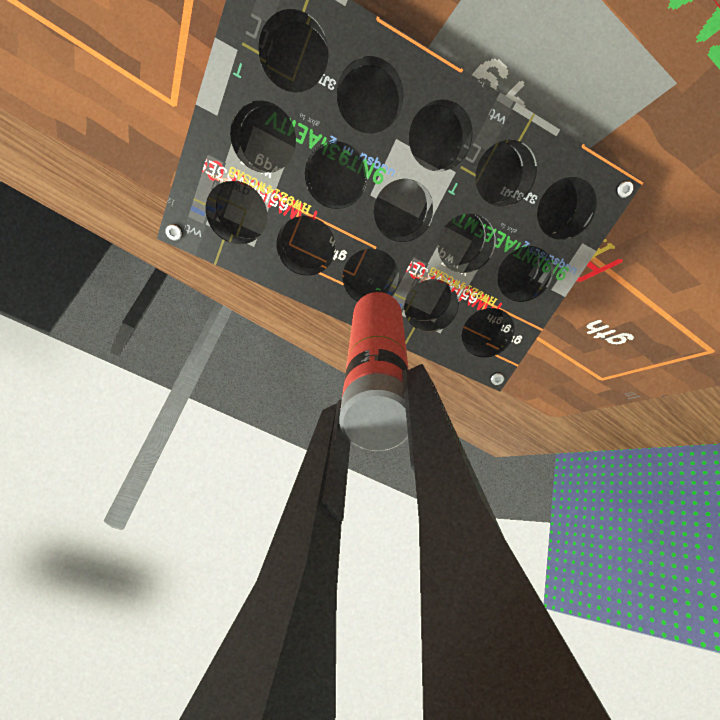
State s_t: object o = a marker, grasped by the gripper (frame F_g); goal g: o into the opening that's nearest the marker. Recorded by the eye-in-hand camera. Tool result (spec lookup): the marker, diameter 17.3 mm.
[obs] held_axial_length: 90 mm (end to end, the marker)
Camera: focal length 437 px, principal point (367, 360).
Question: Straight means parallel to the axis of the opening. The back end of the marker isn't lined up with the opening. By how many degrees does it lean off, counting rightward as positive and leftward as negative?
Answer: -4°
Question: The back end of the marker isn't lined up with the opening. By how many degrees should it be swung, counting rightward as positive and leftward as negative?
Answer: +4°
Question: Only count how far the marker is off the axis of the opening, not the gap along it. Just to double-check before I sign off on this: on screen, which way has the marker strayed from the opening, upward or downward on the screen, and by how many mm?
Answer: Downward, 5.1 mm
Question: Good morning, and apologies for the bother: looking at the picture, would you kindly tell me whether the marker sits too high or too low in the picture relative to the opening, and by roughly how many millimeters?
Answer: Too low, by 5.1 mm
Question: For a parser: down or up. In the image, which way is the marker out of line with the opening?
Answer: down
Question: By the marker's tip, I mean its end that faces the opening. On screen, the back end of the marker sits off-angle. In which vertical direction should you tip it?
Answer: Up
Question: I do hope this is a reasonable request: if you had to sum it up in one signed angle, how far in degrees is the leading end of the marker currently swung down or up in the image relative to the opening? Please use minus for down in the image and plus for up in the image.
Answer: +4°
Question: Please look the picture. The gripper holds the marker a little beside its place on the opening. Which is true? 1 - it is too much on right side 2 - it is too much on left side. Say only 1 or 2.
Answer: 1
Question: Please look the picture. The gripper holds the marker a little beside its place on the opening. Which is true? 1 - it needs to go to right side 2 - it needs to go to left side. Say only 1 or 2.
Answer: 2
